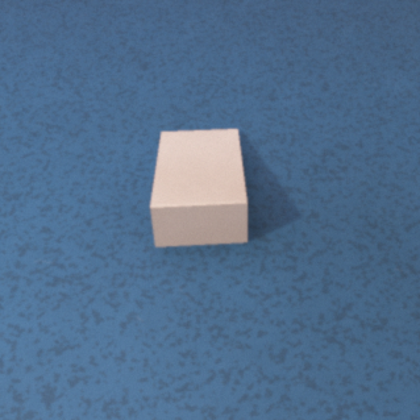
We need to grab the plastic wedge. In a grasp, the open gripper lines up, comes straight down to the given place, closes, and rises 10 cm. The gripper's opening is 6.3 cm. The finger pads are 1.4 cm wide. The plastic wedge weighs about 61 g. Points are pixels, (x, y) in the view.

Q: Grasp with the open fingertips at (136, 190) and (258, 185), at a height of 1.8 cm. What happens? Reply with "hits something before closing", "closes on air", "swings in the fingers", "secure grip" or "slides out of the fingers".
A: secure grip
